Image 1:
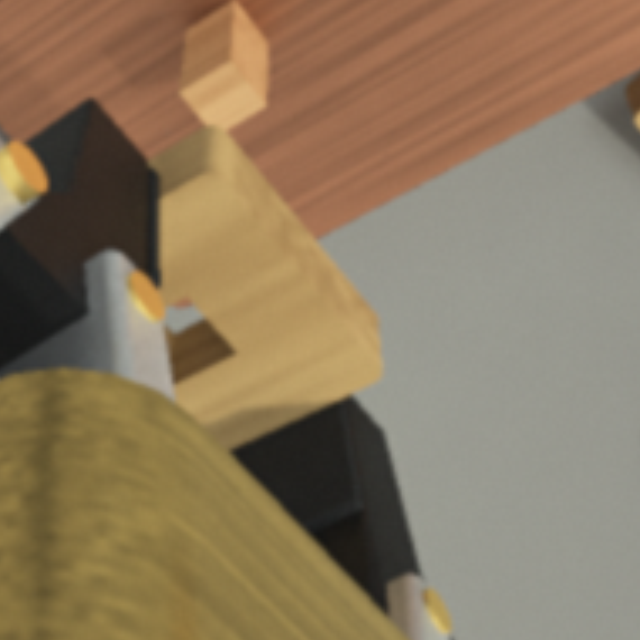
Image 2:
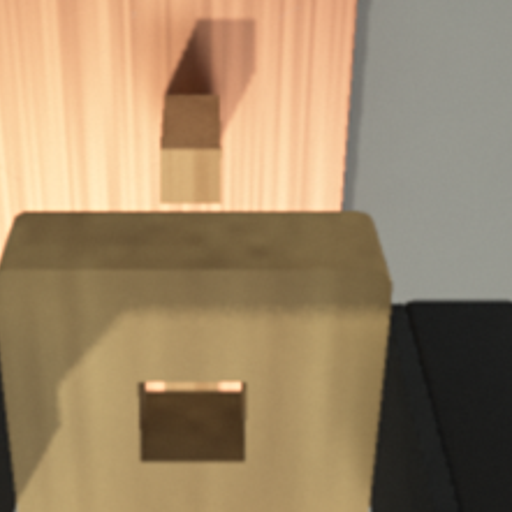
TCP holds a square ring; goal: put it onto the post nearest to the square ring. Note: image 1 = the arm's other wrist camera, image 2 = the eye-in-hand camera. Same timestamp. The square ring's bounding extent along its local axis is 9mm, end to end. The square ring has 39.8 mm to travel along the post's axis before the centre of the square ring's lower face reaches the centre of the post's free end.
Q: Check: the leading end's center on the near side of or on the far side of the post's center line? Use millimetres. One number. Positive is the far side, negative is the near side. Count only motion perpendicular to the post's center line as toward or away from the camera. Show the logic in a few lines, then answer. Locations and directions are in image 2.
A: Image 2: leading end at (193, 352), post at (190, 176)
Image 1: leading end at (182, 290), post at (222, 99)
Let g be the gap along the axis, d the offset away from image 2's camera, and s the offset to the right in image 2
s ≈ 0.6 mm
In image 2 it looks 17.0 mm out along the axis: 0.5 g + 0.87 d = 17.0
In image 1 it looks 21.7 mm out along the axis: 0.51 g - 0.53 d - 0.68 s = 21.7
Solving: g = 39.9 mm, d = -3.4 mm
Answer: -3.4
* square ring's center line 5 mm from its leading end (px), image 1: (179, 318)
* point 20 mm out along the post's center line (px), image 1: (216, 182)
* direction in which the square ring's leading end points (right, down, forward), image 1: [0.11, -0.63, 0.77]
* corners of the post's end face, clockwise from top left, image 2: (159, 149), (221, 149), (221, 203), (160, 203)
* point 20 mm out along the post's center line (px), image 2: (189, 262)
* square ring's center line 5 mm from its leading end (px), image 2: (193, 388)
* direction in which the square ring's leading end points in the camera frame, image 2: [0.00, -0.43, 0.90]
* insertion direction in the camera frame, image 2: [0.00, -0.43, 0.90]
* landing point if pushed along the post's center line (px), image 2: (195, 156)
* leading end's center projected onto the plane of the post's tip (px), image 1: (200, 107)
